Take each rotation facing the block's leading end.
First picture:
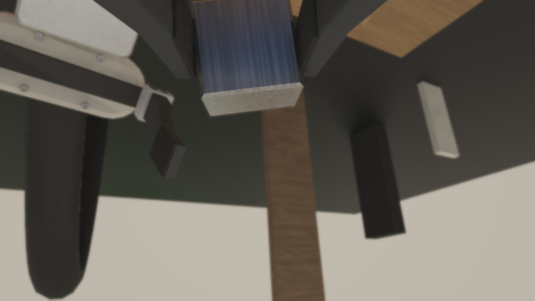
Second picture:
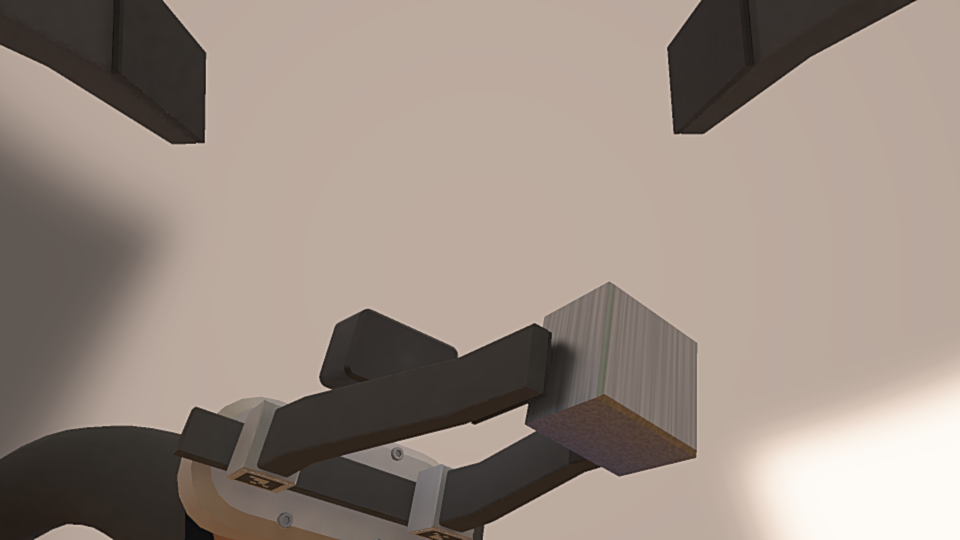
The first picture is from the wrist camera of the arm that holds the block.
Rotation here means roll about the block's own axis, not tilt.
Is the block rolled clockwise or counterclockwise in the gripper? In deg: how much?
6° clockwise
